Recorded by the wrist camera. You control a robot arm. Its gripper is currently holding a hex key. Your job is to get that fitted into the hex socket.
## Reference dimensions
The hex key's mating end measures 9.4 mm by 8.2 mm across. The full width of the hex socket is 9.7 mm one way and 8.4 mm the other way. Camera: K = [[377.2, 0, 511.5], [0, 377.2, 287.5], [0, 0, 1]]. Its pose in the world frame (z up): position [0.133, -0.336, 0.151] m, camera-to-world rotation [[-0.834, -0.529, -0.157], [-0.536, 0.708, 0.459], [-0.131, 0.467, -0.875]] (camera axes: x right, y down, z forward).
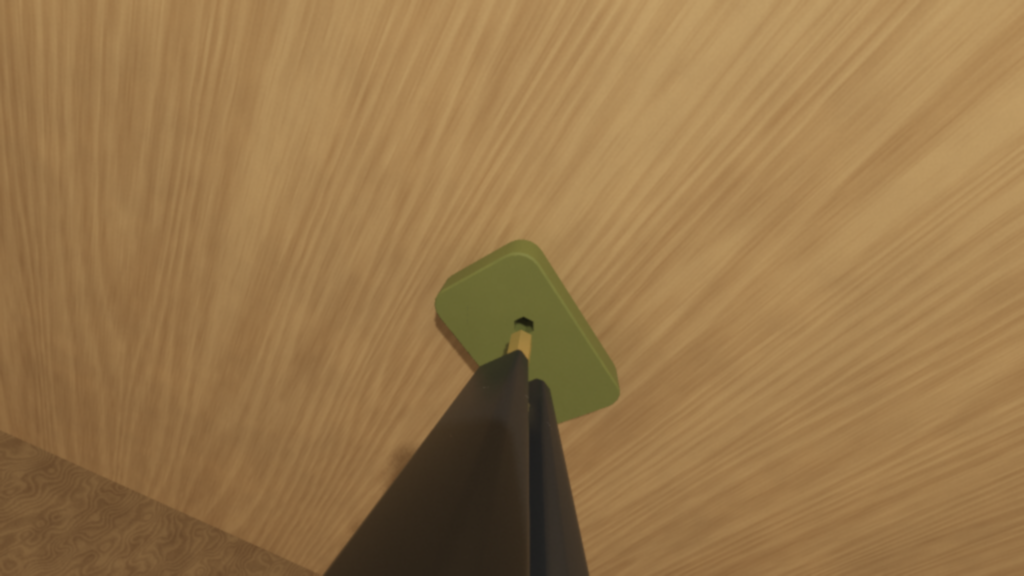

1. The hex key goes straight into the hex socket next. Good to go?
Yes. It's lined up and straight, so slide it straight in.
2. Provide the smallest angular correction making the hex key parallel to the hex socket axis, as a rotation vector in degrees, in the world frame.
[0, 0, 0]
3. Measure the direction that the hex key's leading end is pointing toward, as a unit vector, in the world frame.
[0.00, 0.01, -1.00]
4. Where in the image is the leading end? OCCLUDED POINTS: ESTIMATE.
(521,338)
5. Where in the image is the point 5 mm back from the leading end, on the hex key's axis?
(520,345)
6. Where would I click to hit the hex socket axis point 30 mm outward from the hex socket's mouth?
(515,371)
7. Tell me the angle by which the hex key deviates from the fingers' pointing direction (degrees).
0°
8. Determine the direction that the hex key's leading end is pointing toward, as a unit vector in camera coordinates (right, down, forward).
[0.12, -0.47, 0.88]
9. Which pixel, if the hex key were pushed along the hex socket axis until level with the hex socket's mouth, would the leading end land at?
(524,325)
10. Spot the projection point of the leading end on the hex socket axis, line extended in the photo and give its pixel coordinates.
(521,338)
